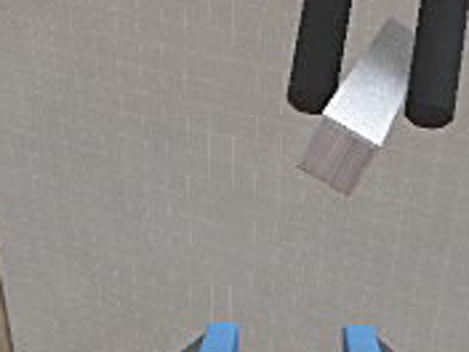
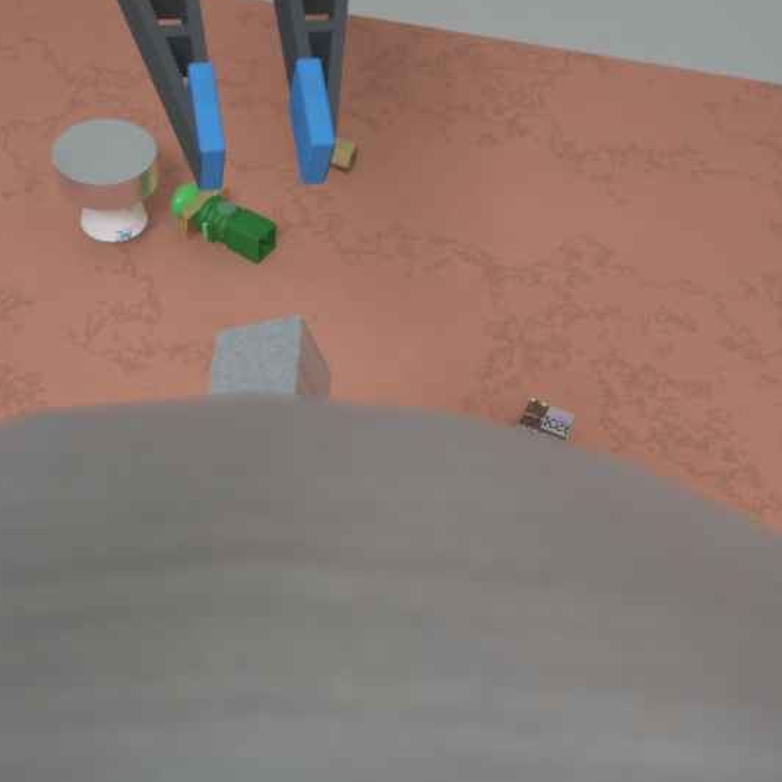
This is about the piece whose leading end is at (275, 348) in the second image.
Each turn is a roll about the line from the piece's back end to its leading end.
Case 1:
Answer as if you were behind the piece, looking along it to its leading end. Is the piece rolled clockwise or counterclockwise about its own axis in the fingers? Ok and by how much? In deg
Counterclockwise, 22°
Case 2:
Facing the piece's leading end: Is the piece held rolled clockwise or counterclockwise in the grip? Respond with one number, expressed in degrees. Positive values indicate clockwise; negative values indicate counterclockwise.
+22
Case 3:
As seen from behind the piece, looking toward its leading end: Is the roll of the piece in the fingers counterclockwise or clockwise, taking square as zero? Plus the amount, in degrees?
Counterclockwise, 22°
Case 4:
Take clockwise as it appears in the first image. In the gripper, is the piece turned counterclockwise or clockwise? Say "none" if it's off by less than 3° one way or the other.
Clockwise
